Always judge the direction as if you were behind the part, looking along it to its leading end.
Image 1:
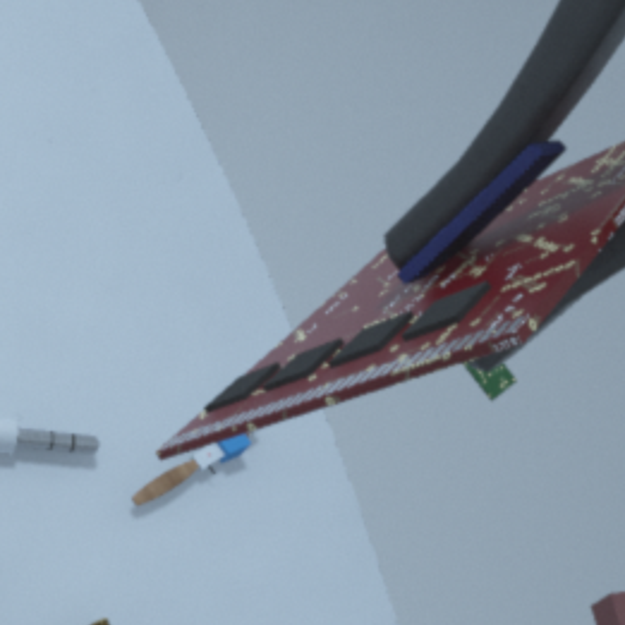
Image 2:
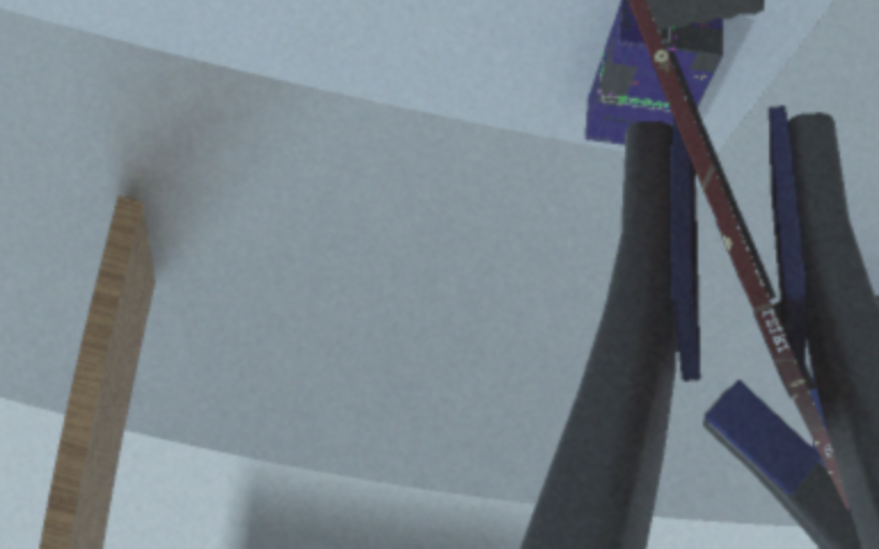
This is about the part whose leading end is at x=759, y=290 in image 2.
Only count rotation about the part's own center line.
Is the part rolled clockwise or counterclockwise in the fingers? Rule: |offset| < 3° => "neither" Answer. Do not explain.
counterclockwise
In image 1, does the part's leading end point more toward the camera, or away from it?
toward
